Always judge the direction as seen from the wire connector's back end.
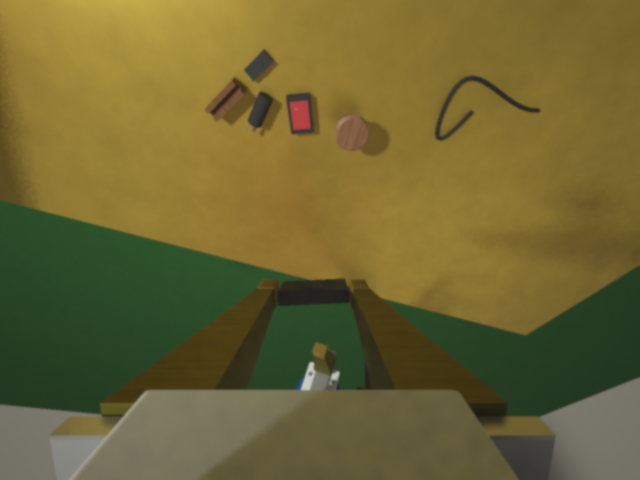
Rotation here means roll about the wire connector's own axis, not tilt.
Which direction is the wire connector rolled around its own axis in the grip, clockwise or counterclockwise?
Counterclockwise
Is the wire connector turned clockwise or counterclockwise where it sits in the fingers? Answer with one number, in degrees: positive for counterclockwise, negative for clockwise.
3
